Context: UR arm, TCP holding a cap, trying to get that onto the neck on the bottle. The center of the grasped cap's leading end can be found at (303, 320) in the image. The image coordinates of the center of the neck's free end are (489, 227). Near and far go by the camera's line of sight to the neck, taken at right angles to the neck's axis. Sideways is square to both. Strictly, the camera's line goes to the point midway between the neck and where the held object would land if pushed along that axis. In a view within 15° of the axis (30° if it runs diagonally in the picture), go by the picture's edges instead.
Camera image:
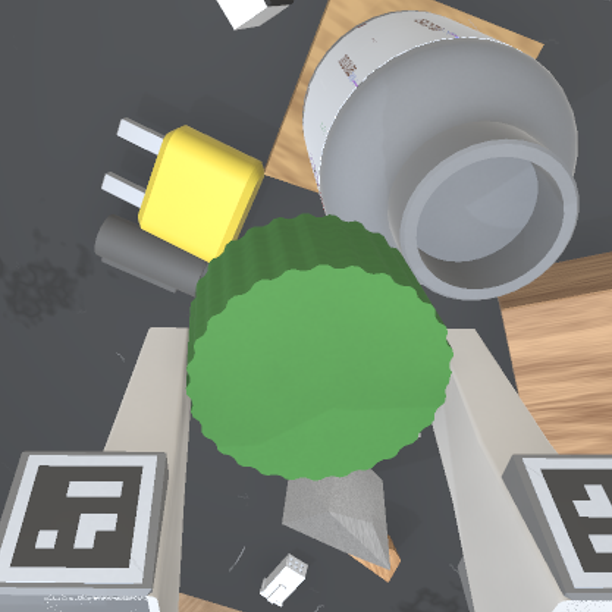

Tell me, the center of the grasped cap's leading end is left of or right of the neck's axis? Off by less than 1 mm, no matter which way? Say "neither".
Left
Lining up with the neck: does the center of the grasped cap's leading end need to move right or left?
Right
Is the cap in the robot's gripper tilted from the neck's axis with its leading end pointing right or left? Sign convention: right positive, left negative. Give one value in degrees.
-2.8
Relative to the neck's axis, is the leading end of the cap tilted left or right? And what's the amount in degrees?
2.8° left
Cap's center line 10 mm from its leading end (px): (311, 353)
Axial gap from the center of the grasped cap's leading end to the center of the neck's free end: 23.9 mm
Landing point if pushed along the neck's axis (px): (294, 258)
